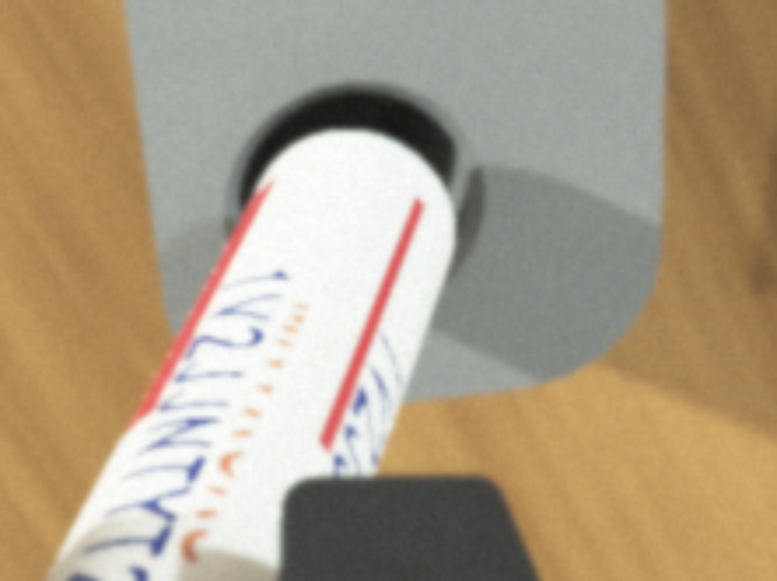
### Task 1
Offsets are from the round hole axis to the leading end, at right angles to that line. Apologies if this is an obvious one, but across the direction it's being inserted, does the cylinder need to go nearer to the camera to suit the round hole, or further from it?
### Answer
further
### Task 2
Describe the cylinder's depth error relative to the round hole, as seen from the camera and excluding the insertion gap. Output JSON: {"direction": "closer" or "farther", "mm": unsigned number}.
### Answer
{"direction": "closer", "mm": 1.0}
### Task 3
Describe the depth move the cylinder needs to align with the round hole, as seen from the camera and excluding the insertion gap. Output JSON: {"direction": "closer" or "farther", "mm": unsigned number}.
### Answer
{"direction": "farther", "mm": 1.0}
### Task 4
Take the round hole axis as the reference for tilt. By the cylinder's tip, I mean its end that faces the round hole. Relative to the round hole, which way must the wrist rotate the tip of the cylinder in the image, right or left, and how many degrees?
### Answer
Left, 16 degrees
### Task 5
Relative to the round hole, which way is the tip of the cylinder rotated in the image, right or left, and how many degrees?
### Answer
Right, 16 degrees
